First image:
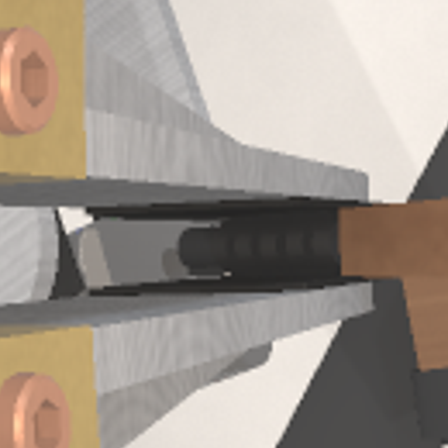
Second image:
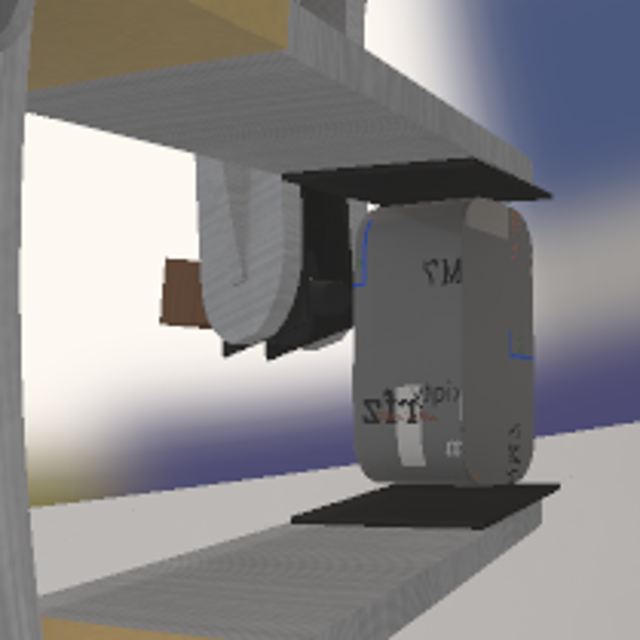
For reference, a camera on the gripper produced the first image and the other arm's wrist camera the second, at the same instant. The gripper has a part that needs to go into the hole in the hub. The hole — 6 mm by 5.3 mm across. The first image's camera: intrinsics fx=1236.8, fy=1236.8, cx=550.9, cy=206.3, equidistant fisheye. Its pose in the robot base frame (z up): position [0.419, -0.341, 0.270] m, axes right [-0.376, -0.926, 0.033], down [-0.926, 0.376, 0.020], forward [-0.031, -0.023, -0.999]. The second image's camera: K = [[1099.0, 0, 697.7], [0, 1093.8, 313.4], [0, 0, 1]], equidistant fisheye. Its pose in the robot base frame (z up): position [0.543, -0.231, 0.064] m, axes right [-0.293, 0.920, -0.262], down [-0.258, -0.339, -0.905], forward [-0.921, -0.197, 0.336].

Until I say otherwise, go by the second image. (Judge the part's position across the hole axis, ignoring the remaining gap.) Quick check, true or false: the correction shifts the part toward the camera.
True
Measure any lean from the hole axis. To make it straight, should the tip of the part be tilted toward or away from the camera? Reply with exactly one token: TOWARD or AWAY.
AWAY
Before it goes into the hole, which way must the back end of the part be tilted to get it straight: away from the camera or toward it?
The back end must be tilted 19° toward the camera.
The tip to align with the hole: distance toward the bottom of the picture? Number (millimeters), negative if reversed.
6.5
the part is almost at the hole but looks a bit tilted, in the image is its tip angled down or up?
its tip is angled down.
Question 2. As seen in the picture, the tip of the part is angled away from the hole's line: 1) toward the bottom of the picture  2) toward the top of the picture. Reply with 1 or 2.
1
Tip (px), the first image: (190, 248)
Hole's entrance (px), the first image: (175, 267)
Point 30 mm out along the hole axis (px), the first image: (375, 180)
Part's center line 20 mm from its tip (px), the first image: (329, 243)
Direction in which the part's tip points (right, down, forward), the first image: [-0.91, 0.05, 0.40]
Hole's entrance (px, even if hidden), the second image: (379, 343)
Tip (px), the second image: (336, 297)
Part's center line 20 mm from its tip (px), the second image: (259, 295)
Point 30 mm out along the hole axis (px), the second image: (212, 350)
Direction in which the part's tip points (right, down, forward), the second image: [0.82, 0.03, -0.58]
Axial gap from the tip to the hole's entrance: 7.2 mm
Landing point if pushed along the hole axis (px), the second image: (379, 294)
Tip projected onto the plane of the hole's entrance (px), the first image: (144, 268)
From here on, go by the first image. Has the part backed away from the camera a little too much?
No
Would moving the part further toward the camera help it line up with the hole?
No
